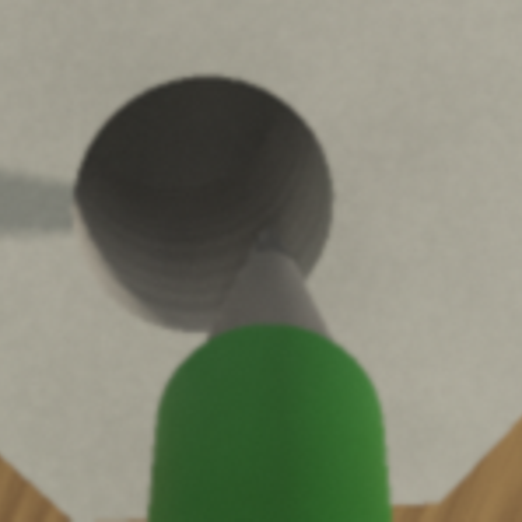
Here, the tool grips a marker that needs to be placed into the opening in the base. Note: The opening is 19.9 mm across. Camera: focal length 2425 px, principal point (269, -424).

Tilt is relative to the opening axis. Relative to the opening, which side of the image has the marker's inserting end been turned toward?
Right
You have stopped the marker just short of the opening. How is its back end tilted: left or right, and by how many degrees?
Left, 7°
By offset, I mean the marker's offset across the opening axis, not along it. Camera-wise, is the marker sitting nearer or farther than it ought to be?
farther
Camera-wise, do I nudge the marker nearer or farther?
nearer
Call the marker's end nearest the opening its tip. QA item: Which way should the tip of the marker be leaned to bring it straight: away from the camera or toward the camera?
The tip should be leaned 5° away from the camera.
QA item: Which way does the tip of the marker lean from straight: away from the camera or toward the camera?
The tip leans 5° toward the camera.
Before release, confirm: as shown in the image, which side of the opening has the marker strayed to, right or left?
Right
